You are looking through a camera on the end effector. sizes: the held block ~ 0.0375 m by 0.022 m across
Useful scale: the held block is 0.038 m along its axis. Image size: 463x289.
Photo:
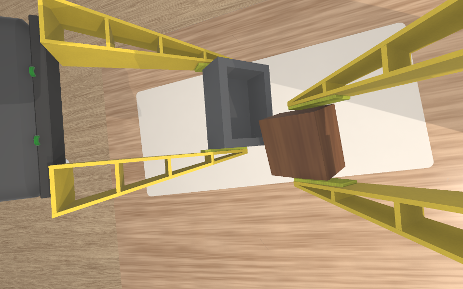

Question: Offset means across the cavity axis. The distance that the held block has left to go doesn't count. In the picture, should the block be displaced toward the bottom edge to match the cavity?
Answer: No
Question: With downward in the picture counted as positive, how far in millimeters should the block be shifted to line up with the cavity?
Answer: -30 mm
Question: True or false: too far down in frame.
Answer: True
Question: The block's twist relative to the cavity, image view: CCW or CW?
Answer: CCW
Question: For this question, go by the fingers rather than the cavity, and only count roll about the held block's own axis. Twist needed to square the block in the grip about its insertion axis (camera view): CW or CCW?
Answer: CW
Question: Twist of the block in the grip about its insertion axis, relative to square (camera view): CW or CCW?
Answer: CCW
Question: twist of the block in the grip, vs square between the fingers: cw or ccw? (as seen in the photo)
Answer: ccw
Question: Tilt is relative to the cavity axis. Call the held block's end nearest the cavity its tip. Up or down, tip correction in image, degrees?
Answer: Down 3°
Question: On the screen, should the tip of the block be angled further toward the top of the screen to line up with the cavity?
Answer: No
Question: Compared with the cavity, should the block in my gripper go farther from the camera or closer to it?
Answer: It should go closer to the camera.
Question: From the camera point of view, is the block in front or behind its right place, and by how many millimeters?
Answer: Behind, 14 mm
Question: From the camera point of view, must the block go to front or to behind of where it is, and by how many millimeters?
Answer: To front, 14 mm
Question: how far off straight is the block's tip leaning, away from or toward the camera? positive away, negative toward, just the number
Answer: -7°
